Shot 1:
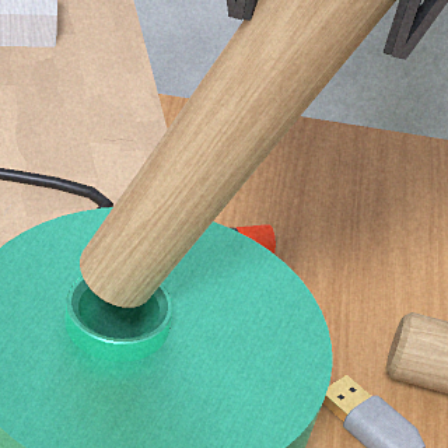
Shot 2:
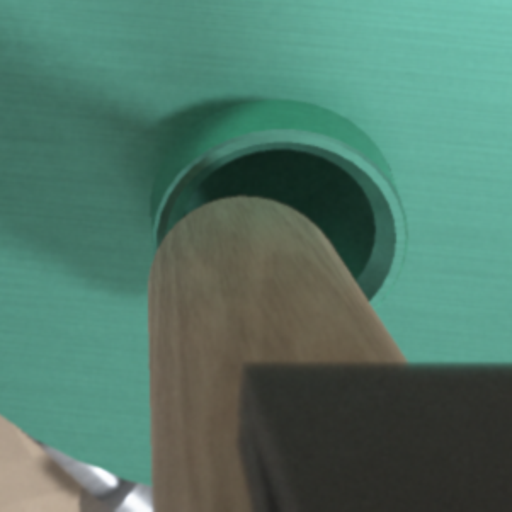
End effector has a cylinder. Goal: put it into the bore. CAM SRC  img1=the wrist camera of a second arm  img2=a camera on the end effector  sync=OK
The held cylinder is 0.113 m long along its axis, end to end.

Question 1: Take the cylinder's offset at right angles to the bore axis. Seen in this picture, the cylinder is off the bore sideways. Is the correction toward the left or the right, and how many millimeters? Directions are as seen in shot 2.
Toward the right, 5 mm
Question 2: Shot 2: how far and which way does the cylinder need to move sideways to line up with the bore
5 mm right
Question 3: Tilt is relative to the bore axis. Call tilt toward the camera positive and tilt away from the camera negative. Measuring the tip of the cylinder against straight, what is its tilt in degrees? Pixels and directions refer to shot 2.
-21.7°
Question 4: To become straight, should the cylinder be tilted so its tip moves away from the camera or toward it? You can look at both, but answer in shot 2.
It should be tilted so its tip moves toward the camera.
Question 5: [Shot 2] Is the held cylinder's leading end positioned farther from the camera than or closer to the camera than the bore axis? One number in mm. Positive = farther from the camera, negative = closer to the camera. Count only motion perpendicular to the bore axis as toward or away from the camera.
3
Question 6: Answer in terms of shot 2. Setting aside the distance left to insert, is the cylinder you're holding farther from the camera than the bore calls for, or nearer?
Farther
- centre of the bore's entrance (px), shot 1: (119,303)
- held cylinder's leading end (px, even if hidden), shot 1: (113,277)
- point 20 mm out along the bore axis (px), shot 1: (126,250)
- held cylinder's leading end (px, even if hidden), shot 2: (245,291)
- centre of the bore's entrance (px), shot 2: (279,243)
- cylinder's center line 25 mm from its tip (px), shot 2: (263,349)
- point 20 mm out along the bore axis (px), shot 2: (301,349)
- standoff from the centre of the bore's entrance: 5 mm
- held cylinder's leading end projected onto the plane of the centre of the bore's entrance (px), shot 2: (241,269)
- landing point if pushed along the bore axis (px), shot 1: (112,289)
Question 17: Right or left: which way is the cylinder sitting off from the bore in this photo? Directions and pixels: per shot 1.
left
